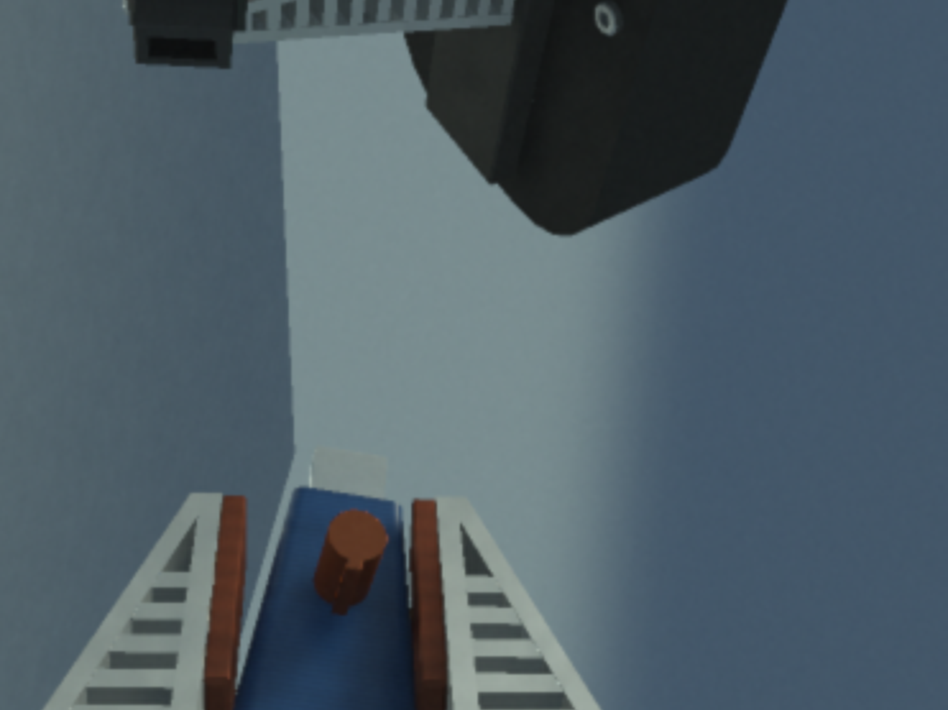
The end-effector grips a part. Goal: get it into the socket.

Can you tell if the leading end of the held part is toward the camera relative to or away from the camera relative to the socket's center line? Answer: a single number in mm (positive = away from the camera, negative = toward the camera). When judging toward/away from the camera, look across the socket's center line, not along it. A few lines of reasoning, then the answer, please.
Tip at (349, 457), socket at (182, 48)
Gap along the axis ≈ 55.8 mm
Pushed straight in, it lands at (353, 74)
Its miss has a component of 14.0 px away from the camera
Scale that way ≈ 5.74 px/mm
Offset = 14.0 / 5.74 = 2.4 mm
Answer: 2.4
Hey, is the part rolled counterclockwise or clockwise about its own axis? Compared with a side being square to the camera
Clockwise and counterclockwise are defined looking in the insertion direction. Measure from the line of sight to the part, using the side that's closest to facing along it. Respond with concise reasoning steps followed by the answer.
Across its tip, its midline runs from (313, 451) to (385, 463)
Square to the camera, that would run from (313, 454) to (385, 461)
So it's rolled about 6° clockwise
Answer: clockwise
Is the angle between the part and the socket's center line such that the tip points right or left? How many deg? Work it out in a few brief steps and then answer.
Tip at (349, 457)
20 mm back along its center line: (332, 626)
If it were straight, that would be at (347, 634)
The difference has a component of 16.3 px left
At about 10.24 px/mm, that's 16.3 / 10.24 = 1.6 mm
Its back end leans asin(1.6 / 20) = 5° that way, so its tip points right
Answer: 5 degrees right
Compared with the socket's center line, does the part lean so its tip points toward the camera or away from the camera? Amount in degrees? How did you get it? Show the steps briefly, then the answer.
If it were straight, the part would be seen about 60° from end-on
It's seen about 55° from end-on
Its back end leans 60 - 55 = 5° toward the camera, so its tip points away from the camera
Answer: 5 degrees away
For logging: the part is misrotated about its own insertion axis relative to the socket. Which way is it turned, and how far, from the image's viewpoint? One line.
clockwise 6 degrees
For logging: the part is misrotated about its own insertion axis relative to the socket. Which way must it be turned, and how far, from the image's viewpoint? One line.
counterclockwise 6 degrees
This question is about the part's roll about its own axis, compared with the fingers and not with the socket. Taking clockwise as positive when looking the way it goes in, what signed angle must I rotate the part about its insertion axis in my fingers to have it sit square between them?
-9°
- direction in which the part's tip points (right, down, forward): [0.07, -0.77, 0.63]
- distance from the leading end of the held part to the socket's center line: 21.6 mm
